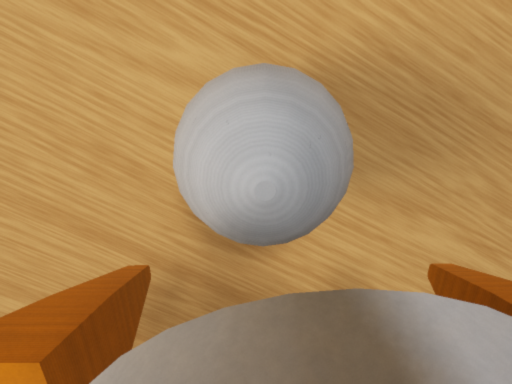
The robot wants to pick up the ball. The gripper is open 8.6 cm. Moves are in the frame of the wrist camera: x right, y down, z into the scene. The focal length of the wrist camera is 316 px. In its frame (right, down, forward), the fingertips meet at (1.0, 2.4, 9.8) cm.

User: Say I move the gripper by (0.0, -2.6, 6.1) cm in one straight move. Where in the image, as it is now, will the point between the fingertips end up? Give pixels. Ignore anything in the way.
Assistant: (276, 189)

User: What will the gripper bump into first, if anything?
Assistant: The ball
